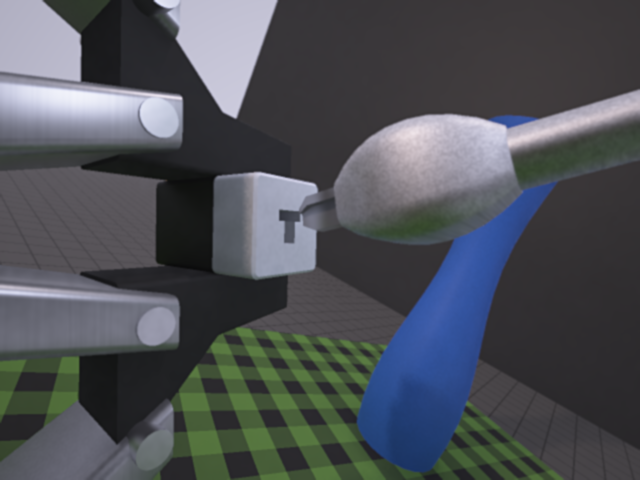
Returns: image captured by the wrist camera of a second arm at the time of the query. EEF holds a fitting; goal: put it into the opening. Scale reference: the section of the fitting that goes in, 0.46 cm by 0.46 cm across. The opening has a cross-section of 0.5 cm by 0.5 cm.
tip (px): x=304, y=218
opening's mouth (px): x=289, y=227
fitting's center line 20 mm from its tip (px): x=444, y=179
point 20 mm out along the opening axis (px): x=422, y=231
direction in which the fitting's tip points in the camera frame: [-0.81, 0.18, 0.56]
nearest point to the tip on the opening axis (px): x=305, y=227
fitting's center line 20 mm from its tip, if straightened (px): x=447, y=220
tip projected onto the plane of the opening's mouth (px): x=289, y=218

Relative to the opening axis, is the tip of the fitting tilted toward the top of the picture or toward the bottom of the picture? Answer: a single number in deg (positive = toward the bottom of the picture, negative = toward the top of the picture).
13

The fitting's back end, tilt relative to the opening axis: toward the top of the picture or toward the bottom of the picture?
up

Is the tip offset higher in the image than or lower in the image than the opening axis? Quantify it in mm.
1.3 mm higher

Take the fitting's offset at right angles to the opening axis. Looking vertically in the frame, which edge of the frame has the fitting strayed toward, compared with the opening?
The top edge

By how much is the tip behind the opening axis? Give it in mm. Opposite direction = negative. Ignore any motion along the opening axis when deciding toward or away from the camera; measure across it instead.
-0.1

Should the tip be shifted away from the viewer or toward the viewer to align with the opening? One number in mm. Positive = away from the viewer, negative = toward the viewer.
0.1

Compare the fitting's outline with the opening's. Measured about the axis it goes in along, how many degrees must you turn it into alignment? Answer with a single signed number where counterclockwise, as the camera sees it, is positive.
+5 degrees

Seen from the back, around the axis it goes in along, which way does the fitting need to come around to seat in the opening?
Counterclockwise
